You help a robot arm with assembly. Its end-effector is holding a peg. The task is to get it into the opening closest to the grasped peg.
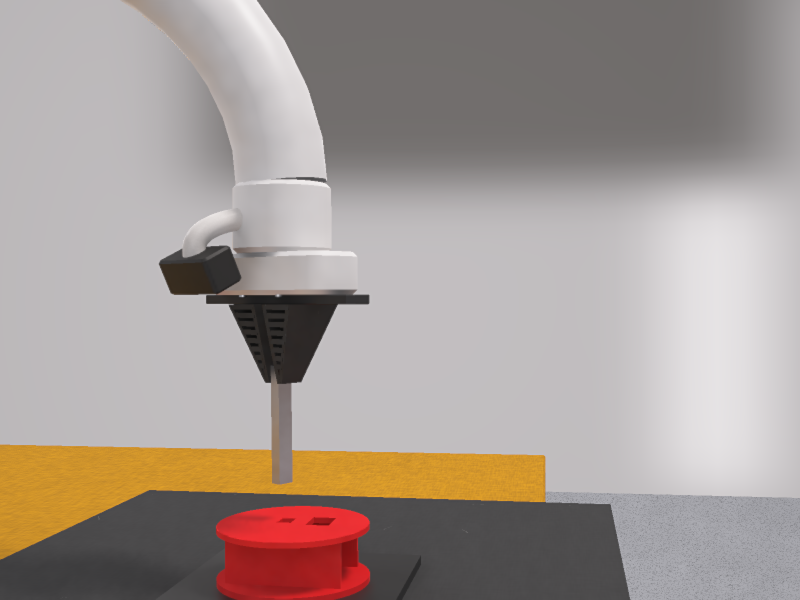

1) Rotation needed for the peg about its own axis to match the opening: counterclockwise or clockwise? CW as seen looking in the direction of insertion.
counterclockwise
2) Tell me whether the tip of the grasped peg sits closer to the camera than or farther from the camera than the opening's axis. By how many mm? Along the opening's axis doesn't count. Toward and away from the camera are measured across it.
Unclear from this view: somewhere between 3.0 mm closer and 9.0 mm farther. A closer look or another angle would help.
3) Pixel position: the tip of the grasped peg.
x=282, y=482
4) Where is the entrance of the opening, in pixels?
x=286, y=520
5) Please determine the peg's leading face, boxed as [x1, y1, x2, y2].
[272, 480, 292, 484]
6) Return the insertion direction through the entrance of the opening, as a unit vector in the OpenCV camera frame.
[0.01, 1.00, 0.00]
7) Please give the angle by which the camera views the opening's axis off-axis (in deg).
77 degrees
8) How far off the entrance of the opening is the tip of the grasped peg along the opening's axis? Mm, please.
23.4 mm
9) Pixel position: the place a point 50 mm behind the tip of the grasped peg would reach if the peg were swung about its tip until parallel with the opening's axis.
x=281, y=403
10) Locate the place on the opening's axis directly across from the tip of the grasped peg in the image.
x=286, y=483
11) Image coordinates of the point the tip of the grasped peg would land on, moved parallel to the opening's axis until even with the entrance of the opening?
x=282, y=519
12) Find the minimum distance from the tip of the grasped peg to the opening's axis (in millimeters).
3.0 mm
